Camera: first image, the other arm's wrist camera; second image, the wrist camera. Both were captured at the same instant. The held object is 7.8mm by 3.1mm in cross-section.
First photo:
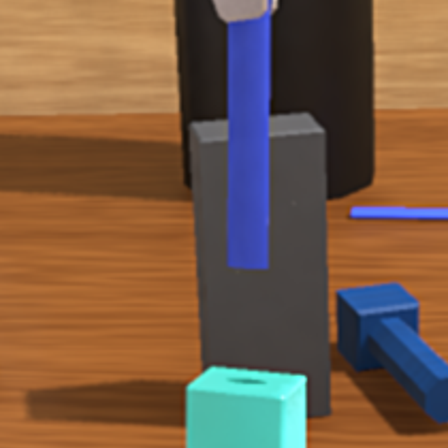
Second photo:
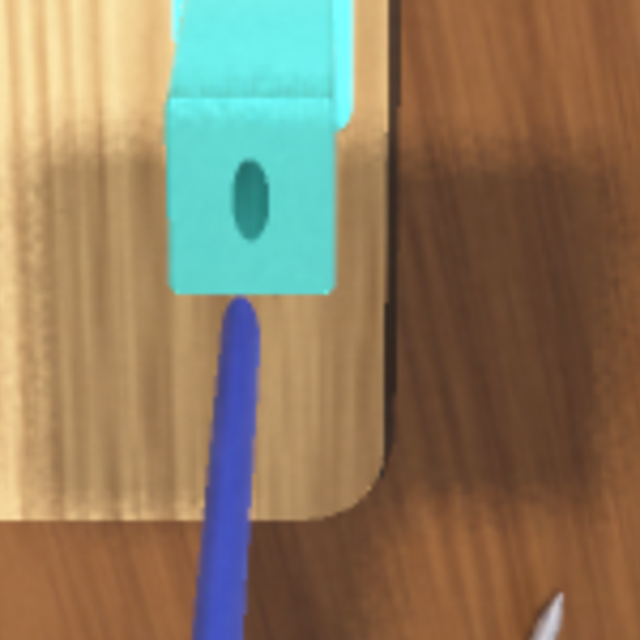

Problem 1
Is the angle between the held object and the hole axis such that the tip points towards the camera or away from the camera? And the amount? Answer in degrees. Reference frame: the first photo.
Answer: 0°
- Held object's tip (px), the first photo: [247, 266]
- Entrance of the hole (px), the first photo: [246, 381]
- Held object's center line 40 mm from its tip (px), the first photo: [248, 51]
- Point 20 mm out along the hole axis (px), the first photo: [247, 277]
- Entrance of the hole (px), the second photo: [250, 200]
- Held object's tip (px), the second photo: [240, 341]
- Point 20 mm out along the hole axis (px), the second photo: [241, 326]
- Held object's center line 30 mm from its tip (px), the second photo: [219, 613]
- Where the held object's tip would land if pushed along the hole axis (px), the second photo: [250, 199]
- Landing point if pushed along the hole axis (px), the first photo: [247, 381]
